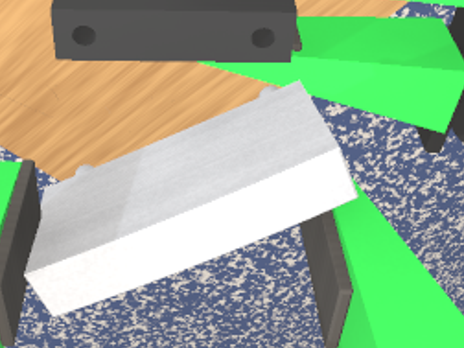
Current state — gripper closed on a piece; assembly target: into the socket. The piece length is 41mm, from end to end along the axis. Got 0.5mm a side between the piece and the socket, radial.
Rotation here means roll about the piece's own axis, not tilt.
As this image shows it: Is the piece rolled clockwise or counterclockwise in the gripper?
Counterclockwise

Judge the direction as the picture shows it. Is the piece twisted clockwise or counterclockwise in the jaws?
Counterclockwise

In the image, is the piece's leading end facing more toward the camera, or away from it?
Away

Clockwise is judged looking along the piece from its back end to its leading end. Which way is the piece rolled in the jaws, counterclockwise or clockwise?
Counterclockwise

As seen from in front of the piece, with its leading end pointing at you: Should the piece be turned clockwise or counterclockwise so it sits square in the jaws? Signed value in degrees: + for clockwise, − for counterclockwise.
-25
